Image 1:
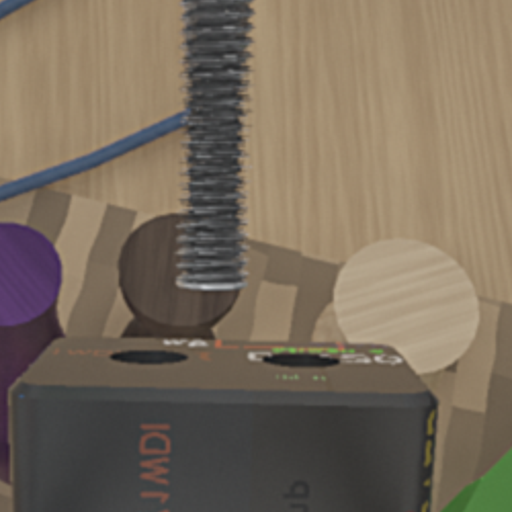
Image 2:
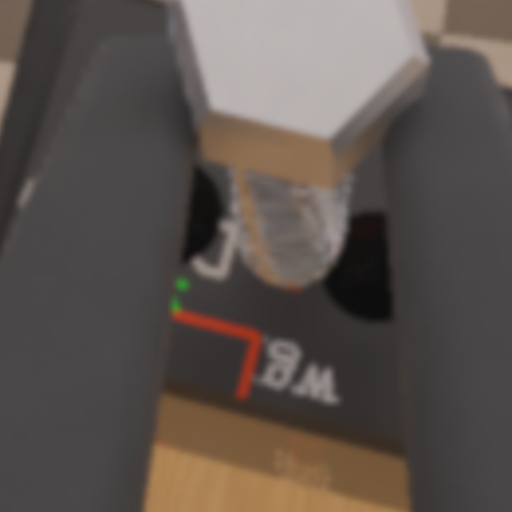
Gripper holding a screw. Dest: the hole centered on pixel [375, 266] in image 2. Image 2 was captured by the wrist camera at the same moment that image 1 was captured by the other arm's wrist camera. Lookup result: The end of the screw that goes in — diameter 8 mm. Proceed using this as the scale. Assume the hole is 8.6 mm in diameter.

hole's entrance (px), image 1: (148, 356)
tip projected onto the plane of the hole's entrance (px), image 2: (288, 255)
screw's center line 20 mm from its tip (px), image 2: (291, 165)
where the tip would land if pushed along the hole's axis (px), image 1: (210, 356)
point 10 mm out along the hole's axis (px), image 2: (382, 237)
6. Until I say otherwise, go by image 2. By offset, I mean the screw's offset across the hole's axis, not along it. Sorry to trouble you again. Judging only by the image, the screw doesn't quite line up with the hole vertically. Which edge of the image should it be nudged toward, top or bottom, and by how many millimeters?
Bottom, 1 mm
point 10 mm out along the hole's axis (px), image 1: (149, 264)
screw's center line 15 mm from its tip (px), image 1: (214, 142)
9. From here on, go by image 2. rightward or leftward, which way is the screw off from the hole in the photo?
leftward
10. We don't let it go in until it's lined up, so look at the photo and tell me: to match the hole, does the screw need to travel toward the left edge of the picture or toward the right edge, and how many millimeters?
Toward the right edge, 7 mm
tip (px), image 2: (289, 233)
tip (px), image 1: (212, 286)
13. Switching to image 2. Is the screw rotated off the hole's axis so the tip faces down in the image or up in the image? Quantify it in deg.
0.0°
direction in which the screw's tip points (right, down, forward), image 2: [0.00, 0.42, 0.91]
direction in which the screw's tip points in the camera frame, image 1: [-0.02, 0.97, 0.25]
